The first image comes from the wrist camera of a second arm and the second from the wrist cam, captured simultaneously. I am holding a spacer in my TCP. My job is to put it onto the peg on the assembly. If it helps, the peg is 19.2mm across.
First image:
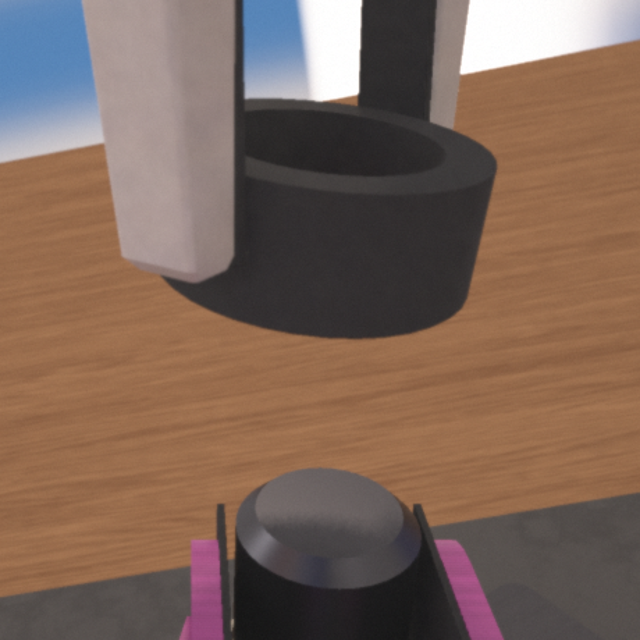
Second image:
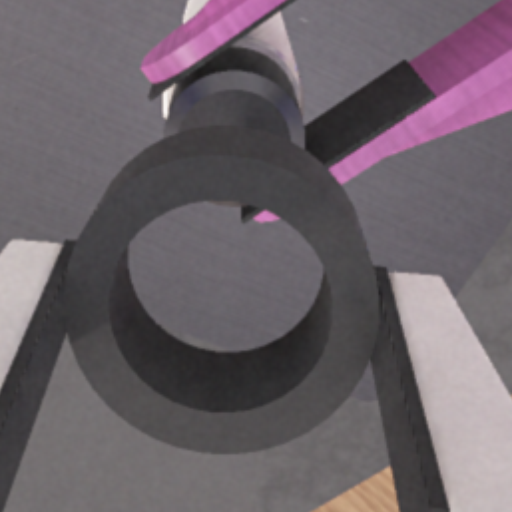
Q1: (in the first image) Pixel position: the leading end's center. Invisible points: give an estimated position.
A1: (307, 267)

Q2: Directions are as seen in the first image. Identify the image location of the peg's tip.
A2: (328, 509)

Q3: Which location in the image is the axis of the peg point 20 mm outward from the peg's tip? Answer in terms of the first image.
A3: (342, 337)

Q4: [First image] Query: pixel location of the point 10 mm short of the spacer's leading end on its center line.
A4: (322, 166)

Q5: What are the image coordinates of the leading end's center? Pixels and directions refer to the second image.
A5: (225, 259)

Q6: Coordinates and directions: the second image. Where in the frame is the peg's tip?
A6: (234, 144)

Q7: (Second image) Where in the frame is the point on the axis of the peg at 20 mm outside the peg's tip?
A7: (234, 200)

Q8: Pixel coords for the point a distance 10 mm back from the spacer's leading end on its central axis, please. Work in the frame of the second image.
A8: (221, 297)

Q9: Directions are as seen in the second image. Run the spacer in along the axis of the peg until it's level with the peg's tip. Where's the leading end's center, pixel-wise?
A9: (226, 177)

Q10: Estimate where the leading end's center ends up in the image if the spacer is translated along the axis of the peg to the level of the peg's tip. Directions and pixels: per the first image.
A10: (294, 490)

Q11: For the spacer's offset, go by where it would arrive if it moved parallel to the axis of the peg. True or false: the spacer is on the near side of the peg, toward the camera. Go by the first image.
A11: False

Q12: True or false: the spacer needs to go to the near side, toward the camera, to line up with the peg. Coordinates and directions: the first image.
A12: True

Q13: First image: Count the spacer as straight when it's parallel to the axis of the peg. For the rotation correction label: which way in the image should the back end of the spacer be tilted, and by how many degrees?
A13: Left, 4°

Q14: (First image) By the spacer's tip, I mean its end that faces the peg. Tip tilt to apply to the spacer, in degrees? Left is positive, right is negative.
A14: -4°
